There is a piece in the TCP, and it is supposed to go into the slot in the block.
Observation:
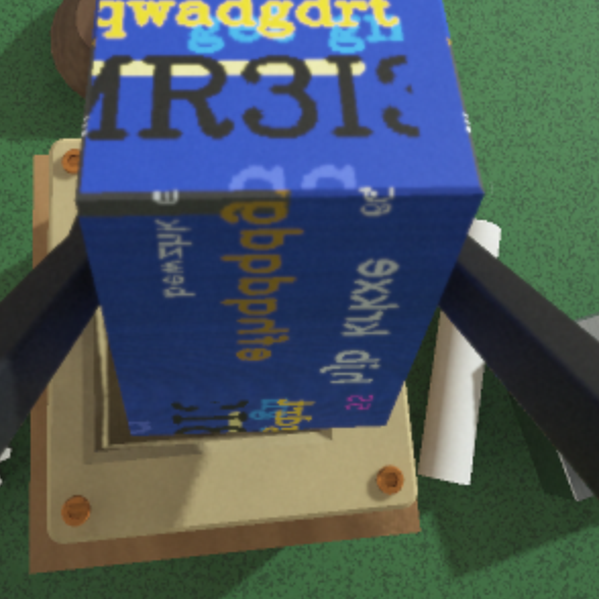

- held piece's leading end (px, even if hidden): (256, 314)
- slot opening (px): (204, 325)
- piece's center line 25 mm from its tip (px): (260, 247)
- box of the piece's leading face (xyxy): [135, 214, 381, 433]
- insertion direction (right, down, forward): [-0.11, 0.32, 0.94]
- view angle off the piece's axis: 25°

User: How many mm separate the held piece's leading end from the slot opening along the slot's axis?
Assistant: Hard to tell when looking along the axis: about 3 to 22 mm. A side view would settle it.
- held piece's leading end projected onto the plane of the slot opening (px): (250, 322)
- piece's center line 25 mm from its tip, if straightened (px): (266, 298)
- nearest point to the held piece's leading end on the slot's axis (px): (205, 317)

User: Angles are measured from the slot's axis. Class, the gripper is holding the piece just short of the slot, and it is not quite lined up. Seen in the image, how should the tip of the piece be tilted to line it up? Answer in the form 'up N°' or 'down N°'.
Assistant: up 19°

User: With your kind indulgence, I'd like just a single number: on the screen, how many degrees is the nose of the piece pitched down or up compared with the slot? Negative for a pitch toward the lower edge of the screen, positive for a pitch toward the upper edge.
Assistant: -19°

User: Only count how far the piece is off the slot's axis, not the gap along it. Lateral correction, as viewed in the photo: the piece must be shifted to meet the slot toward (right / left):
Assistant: Left

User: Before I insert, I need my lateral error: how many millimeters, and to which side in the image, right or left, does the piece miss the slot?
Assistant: 9.3 mm, right

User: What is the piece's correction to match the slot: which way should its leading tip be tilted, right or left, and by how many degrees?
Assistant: Left, 2 degrees

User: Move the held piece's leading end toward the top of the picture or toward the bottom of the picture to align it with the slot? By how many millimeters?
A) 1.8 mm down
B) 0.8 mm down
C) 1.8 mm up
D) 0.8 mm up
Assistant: B

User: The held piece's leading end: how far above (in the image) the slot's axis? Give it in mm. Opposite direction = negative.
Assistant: +0.8

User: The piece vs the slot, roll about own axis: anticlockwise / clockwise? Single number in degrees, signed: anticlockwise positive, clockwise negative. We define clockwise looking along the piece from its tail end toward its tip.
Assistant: -3

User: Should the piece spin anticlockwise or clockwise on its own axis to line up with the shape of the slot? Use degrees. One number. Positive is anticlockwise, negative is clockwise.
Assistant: +3
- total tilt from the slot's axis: 20°
